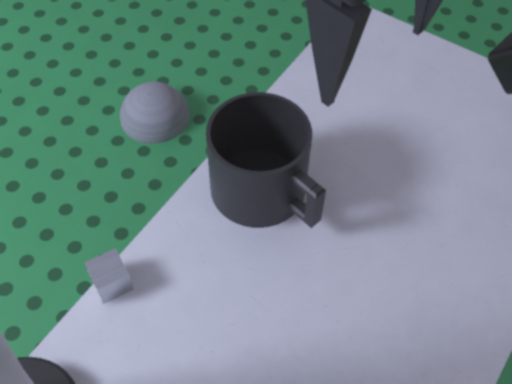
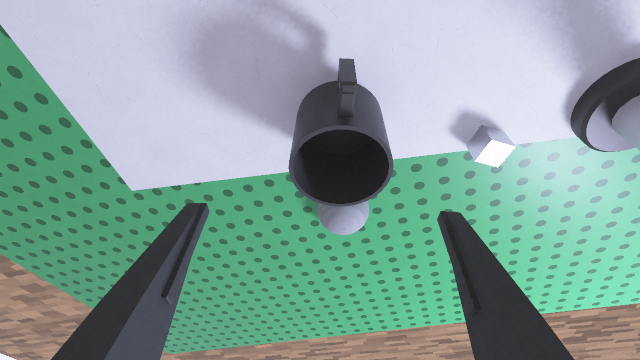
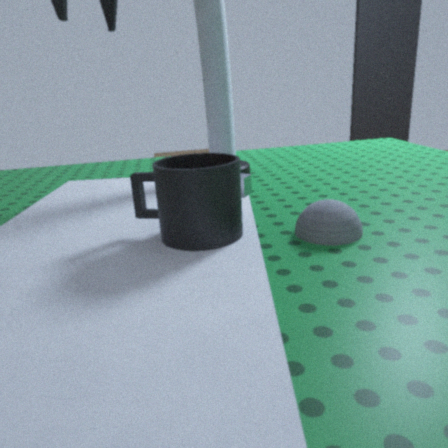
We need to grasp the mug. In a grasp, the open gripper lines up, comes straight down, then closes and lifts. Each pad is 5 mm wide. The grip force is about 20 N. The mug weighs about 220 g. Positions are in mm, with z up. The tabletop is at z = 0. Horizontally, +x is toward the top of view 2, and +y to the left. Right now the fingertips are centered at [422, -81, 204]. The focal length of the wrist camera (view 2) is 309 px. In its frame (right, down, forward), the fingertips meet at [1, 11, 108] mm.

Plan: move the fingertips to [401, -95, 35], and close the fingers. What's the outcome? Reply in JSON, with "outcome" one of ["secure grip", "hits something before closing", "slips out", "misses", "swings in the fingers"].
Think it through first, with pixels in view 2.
Open fingertips: [295, 72] and [395, 75]
Their height above the table: 35 mm
Way in: clear.
The fingers overlap it by 32 mm from their tips.
Width at the pads: 11 mm
Once gripped, the pads press on it head-on.
Weight: about 220 g
Center of mass: [340, 133], 57 mm horizontally from the middle of where it's gripped
The pads can hold that.
Answer: {"outcome": "secure grip"}

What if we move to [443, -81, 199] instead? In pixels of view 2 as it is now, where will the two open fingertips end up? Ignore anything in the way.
[197, 148] and [450, 156]

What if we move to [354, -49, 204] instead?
[178, 300] and [339, 306]

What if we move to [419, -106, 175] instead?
[289, 163] and [478, 169]

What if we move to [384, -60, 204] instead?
[182, 266] and [367, 273]
